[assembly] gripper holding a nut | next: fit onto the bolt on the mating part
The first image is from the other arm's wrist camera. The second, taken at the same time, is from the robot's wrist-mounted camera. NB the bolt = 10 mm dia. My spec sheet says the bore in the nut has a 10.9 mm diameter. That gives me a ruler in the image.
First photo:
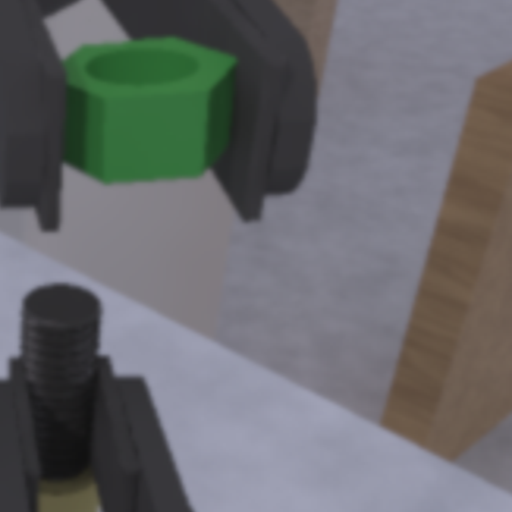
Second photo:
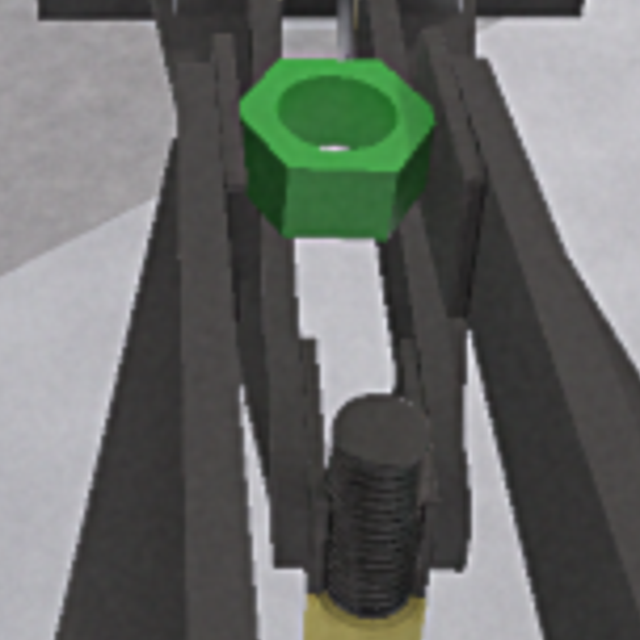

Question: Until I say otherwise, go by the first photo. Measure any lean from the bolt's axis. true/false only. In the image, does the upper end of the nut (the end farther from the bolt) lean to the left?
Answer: true

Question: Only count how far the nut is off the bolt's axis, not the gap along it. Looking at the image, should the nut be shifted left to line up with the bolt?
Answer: Yes

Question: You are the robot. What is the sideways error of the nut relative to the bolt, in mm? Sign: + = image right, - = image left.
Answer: +7.1 mm

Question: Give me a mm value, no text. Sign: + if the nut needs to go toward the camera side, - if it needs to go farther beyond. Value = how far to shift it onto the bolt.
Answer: -8.1

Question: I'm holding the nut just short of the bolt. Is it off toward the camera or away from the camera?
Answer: It's off toward the camera.
